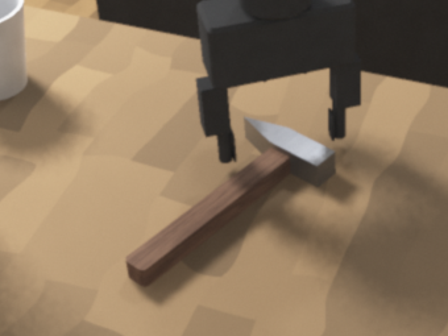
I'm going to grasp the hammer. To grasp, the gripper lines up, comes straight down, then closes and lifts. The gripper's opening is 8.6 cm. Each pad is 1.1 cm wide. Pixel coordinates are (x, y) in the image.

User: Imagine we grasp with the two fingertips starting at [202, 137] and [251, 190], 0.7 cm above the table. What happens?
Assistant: A finger hits the hammer on the way in.
